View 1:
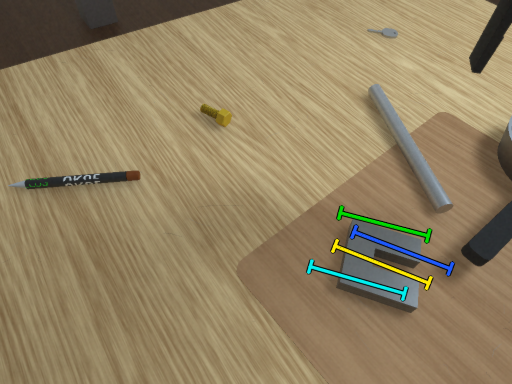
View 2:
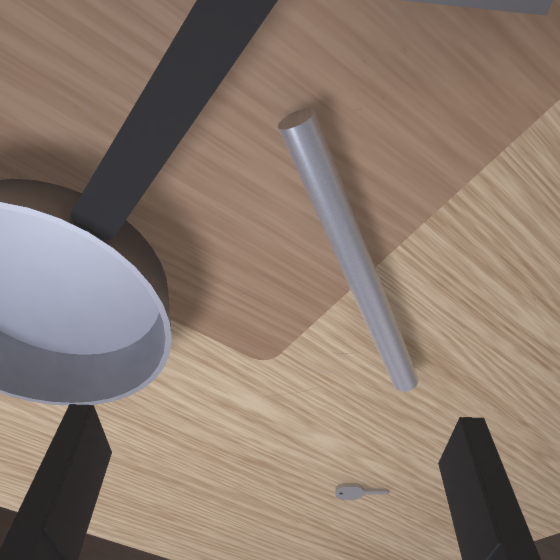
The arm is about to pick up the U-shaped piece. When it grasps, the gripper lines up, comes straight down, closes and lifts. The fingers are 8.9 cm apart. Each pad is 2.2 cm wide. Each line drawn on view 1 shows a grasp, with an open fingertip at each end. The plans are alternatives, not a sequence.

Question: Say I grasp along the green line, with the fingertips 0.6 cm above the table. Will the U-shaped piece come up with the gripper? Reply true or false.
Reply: false

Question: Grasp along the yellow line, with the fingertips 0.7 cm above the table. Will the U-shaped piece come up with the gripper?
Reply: Yes.
